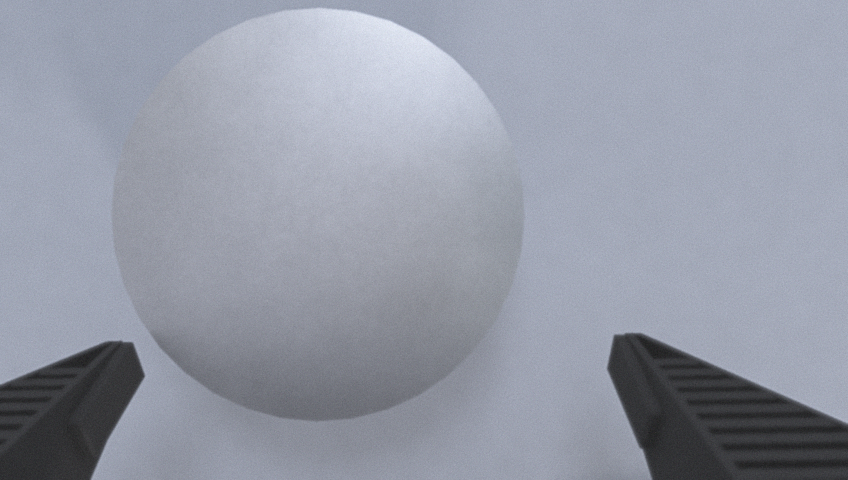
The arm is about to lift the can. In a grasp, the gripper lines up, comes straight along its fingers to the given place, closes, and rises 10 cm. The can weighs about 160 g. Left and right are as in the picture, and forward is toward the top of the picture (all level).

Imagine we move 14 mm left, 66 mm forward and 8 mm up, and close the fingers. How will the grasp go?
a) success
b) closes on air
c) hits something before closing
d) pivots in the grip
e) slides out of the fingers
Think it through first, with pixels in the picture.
Open fingertips: (42, 10) and (548, 2)
Their height above the table: 46 mm
Way in: clear.
Between the pads: nothing. They close 10 mm short of it.
Answer: b
